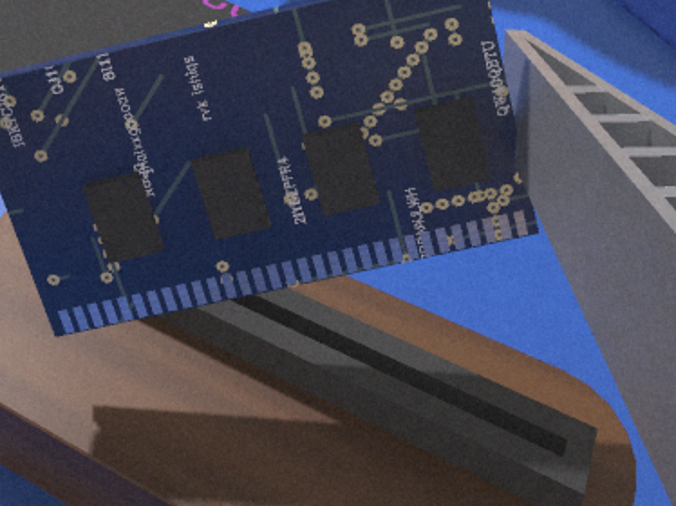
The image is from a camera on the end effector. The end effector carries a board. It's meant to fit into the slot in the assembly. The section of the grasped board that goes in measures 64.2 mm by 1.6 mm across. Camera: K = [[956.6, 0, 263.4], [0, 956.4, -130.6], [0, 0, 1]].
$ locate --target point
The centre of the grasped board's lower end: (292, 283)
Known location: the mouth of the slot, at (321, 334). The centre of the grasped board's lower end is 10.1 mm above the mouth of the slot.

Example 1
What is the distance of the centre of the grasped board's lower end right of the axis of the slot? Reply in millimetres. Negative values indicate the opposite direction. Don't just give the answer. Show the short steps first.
Bottom at (292, 283), slot at (321, 334)
Gap along the axis ≈ 10.1 mm
Pushed straight in, it lands at (291, 330)
Its miss has a component of 30.0 px left
Scale that way ≈ 7.44 px/mm
Offset = 30.0 / 7.44 = 4.0 mm
Final answer: -4.0

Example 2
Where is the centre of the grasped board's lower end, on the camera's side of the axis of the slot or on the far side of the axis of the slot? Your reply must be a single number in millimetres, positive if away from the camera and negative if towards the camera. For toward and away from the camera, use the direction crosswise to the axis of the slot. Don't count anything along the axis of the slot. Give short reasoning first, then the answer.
Bottom at (292, 283), slot at (321, 334)
Gap along the axis ≈ 10.1 mm
Pushed straight in, it lands at (291, 330)
Its miss has a component of 2.0 px away from the camera
Scale that way ≈ 6.93 px/mm
Offset = 2.0 / 6.93 = 0.3 mm
Final answer: +0.3

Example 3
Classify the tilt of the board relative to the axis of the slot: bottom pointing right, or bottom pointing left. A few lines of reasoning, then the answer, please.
Bottom at (292, 283)
30 mm back along its center line: (232, 80)
If it were straight, that would be at (297, 117)
The difference has a component of 70.6 px left
At about 8.52 px/mm, that's 70.6 / 8.52 = 8.3 mm
Its upper end leans asin(8.3 / 30) = 16° that way, so its bottom points right
Final answer: Right

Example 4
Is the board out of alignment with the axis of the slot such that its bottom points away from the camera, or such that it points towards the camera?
Towards

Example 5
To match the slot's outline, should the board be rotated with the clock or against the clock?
with

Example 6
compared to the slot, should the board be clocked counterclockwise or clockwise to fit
clockwise

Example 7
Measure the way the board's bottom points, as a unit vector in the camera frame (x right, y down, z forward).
[0.25, 0.93, 0.26]

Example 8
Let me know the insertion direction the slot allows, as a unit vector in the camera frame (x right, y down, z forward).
[0.00, 0.85, 0.53]
